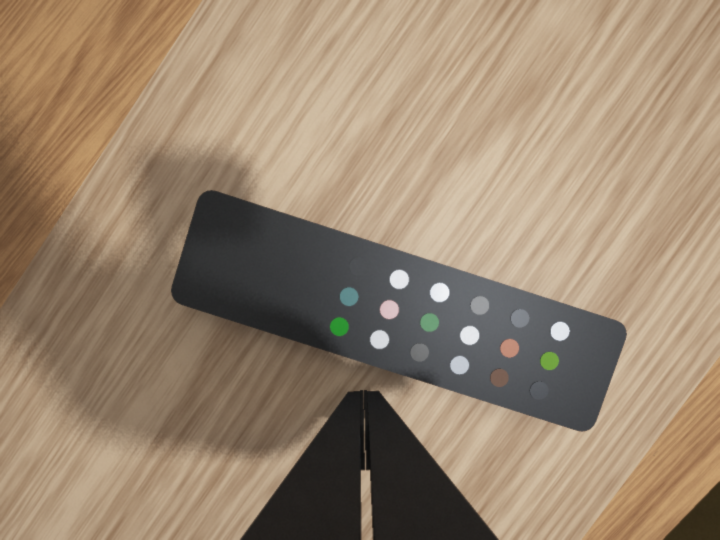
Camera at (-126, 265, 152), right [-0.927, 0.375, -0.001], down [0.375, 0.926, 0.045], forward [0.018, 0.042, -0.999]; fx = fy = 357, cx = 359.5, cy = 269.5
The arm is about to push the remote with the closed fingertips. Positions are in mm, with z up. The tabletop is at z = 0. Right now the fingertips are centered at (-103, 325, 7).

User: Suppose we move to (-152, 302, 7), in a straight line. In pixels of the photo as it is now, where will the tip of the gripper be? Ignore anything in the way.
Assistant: (453, 313)

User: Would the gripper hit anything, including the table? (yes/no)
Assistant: yes
